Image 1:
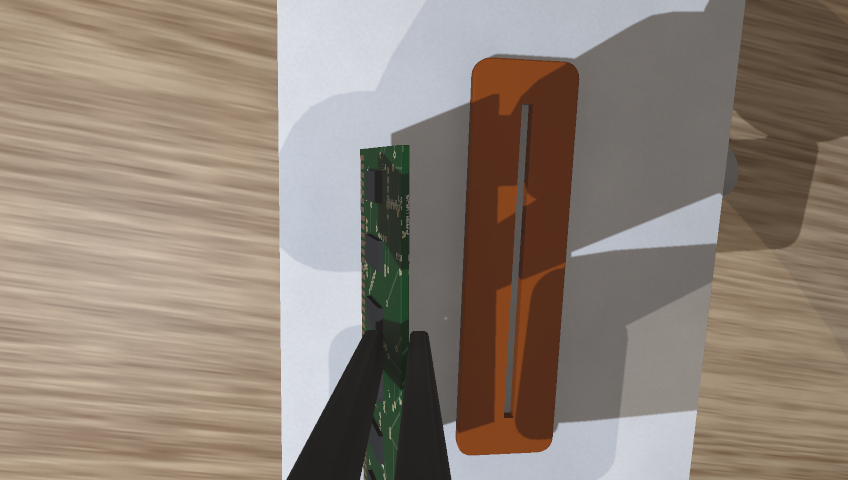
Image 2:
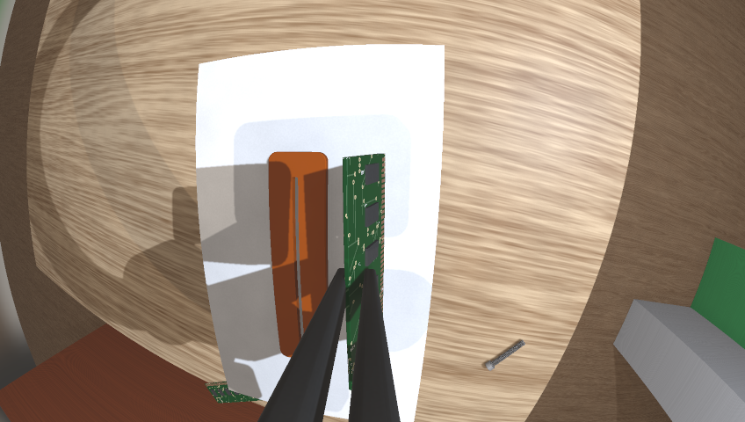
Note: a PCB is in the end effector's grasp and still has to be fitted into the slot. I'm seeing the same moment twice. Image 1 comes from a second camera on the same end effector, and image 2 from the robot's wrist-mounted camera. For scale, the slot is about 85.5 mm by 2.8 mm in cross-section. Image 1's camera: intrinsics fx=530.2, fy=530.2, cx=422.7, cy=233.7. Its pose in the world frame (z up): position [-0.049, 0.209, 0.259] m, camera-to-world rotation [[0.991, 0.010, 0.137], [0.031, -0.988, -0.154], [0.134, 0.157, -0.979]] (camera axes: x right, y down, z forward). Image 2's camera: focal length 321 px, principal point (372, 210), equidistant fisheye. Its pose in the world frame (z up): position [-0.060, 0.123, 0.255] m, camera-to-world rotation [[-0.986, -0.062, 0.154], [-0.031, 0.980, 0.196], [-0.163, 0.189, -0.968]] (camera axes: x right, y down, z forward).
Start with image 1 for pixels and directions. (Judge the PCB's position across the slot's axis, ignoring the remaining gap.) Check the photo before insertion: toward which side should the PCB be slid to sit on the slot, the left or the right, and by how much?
The right, 40.9 mm
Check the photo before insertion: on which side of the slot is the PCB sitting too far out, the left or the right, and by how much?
The left, 40.9 mm
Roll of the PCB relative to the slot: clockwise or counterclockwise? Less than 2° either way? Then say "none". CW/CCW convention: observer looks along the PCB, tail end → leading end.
none
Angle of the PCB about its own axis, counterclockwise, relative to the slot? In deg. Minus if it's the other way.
1
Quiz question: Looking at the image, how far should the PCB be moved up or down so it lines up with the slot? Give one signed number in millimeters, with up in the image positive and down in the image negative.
+10.8 mm
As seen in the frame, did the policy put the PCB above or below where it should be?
Below
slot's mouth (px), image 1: (517, 268)
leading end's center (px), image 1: (364, 322)
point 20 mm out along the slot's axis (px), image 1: (544, 287)
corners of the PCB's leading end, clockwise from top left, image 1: (360, 157), (366, 157), (369, 474), (363, 475)
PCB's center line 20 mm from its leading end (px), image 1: (385, 349)
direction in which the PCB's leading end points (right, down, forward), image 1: [-0.32, -0.13, 0.94]
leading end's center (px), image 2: (382, 258)
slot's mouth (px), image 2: (297, 269)
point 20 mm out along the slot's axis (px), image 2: (279, 286)
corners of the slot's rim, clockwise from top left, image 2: (292, 179), (298, 179), (304, 343), (299, 342)
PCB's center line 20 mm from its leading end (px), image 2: (363, 277)
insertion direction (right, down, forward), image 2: [0.16, -0.19, 0.97]
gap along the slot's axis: 7.5 mm
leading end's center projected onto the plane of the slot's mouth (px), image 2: (384, 252)
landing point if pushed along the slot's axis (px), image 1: (364, 313)
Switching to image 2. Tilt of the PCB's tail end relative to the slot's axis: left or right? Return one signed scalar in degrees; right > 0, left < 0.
-11
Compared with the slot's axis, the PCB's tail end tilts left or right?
left
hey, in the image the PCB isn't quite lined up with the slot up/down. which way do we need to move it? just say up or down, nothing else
down
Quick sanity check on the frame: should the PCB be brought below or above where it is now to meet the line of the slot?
Below
